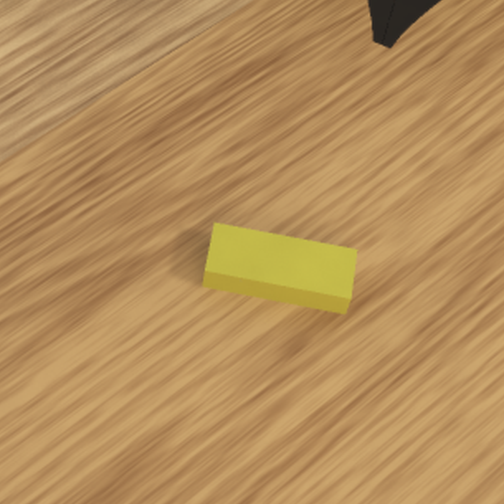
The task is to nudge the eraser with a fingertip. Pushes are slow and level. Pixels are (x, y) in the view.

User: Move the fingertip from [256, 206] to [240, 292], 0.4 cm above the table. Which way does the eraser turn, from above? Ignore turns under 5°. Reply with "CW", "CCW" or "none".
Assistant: CCW
